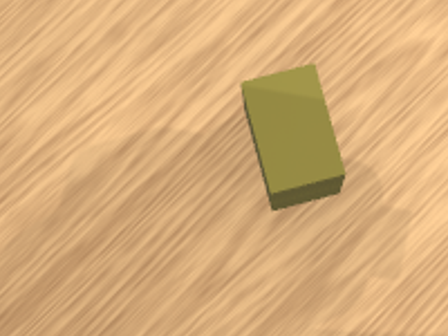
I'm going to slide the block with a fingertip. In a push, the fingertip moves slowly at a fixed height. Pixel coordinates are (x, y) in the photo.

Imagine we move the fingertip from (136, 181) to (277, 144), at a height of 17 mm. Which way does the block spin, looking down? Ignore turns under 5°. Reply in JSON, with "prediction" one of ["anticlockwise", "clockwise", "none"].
{"prediction": "none"}
